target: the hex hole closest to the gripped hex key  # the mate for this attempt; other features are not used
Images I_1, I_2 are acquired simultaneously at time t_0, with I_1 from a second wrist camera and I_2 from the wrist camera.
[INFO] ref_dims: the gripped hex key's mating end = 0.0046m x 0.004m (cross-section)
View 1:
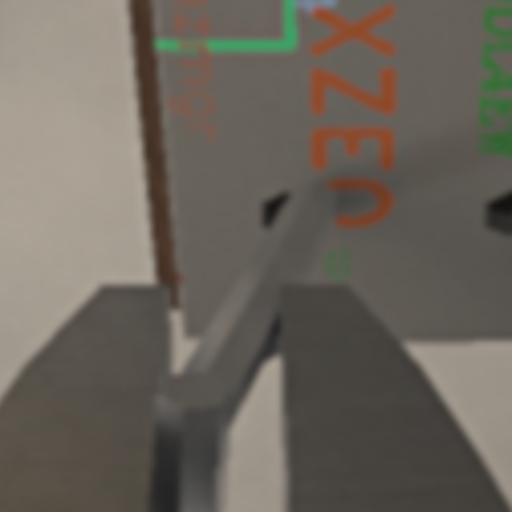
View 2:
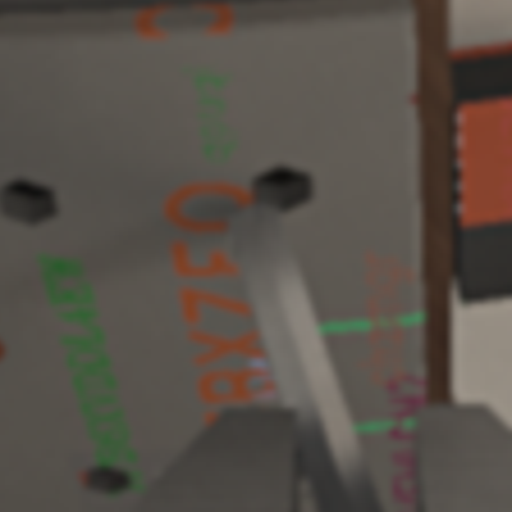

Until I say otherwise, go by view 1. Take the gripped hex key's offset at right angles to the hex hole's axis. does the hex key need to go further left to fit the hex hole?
yes
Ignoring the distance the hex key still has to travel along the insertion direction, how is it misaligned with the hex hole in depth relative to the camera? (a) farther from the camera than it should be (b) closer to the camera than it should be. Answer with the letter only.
b
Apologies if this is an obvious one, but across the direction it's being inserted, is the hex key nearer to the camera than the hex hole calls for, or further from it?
nearer
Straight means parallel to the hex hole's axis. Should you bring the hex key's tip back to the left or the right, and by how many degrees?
The left, 11°
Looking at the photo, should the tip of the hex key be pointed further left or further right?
It should be pointed further left.
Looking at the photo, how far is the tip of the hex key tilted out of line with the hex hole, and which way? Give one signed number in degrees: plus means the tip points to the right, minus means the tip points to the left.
11°
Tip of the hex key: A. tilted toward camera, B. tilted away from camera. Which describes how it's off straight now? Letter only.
B
